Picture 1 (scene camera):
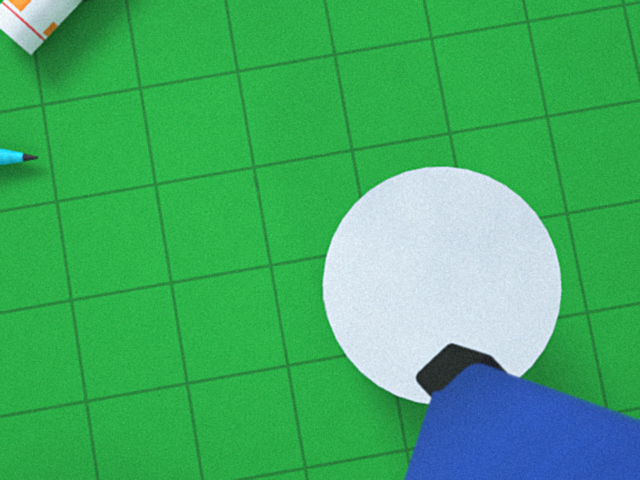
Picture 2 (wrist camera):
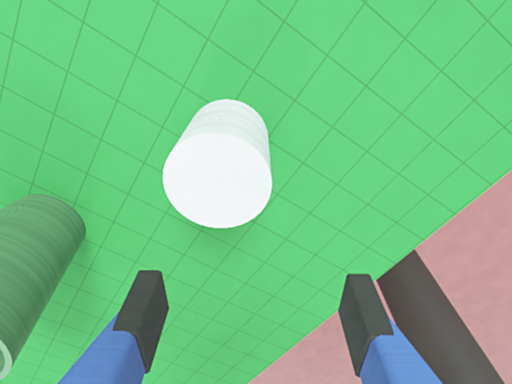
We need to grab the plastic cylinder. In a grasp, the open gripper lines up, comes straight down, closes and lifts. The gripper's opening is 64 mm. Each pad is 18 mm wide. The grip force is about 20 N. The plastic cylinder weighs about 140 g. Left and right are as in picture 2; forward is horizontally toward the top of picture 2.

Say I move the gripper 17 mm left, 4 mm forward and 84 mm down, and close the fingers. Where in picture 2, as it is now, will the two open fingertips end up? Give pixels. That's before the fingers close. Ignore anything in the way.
(173, 174) and (280, 176)

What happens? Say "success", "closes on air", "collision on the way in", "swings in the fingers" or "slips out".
success

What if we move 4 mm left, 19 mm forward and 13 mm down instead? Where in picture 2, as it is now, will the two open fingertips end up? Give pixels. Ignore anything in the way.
(157, 226) and (331, 229)

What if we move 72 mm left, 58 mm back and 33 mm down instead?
(70, 314) and (184, 315)

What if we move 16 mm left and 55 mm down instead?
(164, 206) and (286, 208)

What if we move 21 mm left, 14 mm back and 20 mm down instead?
(136, 277) and (279, 279)

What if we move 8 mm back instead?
(169, 304) and (338, 307)

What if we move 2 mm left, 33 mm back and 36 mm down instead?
(190, 279) and (312, 281)

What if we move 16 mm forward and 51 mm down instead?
(189, 185) and (321, 187)

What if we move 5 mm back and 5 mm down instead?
(171, 288) and (336, 291)
